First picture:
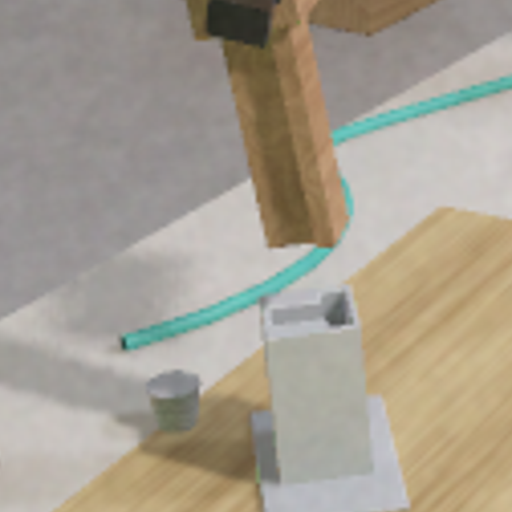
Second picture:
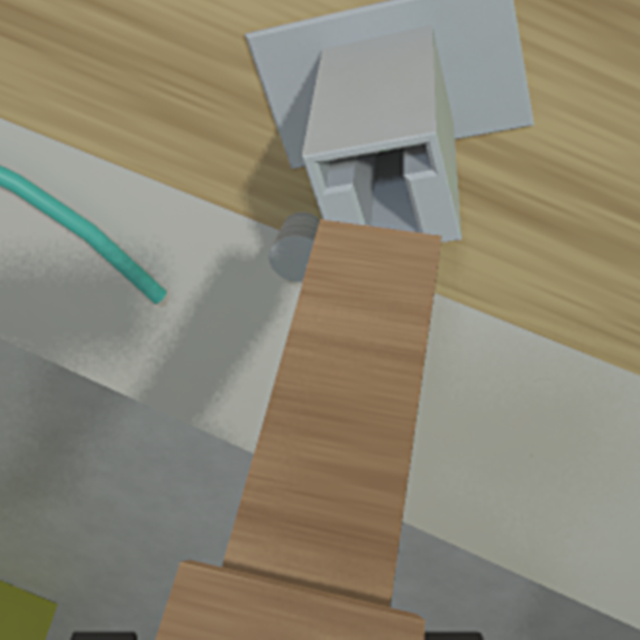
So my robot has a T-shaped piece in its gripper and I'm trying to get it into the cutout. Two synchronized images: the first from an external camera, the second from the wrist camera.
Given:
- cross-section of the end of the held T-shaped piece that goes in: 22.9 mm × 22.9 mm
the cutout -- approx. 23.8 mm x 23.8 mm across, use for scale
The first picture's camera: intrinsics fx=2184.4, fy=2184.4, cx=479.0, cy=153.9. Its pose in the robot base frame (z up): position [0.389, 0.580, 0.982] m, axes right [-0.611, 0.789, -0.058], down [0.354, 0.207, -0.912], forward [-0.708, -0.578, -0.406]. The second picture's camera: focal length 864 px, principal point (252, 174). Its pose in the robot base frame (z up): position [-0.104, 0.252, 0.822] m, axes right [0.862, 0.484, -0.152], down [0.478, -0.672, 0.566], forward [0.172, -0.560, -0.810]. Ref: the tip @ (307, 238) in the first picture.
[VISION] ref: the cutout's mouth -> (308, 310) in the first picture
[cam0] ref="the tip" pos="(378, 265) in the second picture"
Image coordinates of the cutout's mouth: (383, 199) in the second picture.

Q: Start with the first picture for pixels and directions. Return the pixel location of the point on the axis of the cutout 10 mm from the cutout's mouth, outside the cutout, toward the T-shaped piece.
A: (305, 282)
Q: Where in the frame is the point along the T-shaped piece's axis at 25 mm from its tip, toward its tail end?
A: (290, 162)
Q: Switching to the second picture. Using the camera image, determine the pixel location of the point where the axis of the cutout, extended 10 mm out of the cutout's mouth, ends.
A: (381, 227)
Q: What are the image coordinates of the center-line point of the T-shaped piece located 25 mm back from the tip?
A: (357, 369)
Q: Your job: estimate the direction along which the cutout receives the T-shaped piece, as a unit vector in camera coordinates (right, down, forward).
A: [0.15, -0.57, 0.81]
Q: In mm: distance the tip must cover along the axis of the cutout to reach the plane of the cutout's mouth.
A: 25 mm
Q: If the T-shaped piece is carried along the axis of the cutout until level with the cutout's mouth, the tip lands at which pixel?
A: (382, 192)
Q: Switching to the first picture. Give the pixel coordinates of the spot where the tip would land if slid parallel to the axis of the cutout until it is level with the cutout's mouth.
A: (314, 310)
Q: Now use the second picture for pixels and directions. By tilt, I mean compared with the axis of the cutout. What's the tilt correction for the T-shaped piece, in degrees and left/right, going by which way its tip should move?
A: 6° left
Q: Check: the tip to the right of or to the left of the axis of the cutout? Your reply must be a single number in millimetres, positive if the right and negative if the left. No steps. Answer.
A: 0
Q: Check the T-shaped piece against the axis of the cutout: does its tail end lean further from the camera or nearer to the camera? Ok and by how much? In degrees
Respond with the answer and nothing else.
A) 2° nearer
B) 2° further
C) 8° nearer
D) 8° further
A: D
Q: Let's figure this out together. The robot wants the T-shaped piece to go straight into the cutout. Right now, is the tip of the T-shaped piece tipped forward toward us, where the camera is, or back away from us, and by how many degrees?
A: Forward toward us, 8 degrees.
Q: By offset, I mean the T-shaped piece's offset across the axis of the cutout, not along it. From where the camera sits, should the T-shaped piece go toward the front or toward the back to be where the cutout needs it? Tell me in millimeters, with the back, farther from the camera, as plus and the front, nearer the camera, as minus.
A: +2 mm
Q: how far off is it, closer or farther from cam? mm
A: closer, 2 mm
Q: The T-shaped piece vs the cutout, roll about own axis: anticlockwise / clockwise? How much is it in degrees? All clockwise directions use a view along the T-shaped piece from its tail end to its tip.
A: Clockwise, 16°
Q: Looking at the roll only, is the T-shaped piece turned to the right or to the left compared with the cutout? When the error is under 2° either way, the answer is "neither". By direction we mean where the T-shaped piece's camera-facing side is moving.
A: Right
